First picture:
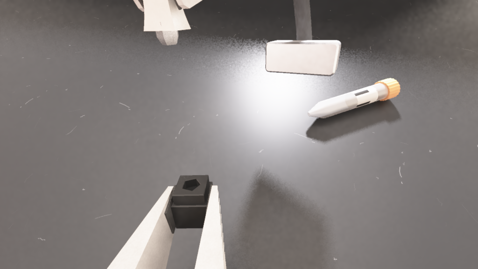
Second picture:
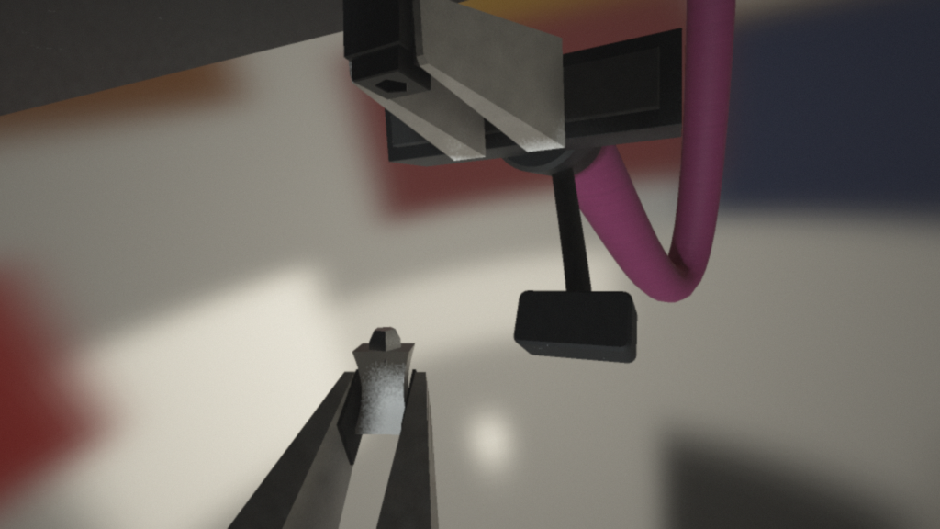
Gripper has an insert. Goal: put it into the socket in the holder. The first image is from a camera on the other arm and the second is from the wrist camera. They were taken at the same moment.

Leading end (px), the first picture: (170, 44)
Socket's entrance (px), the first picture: (191, 184)
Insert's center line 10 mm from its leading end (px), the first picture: (164, 16)
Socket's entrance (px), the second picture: (392, 86)
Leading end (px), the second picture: (384, 328)
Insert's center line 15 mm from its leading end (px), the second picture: (385, 381)
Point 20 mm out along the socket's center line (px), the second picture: (393, 155)
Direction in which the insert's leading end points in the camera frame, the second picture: [-0.01, -1.00, -0.04]
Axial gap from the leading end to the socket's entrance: 69.9 mm
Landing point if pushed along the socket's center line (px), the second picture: (381, 79)
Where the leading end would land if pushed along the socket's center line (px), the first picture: (193, 177)
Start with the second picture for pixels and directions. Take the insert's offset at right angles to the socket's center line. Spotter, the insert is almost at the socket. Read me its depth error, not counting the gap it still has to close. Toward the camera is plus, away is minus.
+4.2 mm
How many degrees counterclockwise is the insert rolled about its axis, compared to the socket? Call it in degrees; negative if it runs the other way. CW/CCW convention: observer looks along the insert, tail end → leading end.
-24
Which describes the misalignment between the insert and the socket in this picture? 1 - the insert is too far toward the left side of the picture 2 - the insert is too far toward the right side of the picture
1
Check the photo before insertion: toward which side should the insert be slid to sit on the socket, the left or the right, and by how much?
The right, 3.0 mm
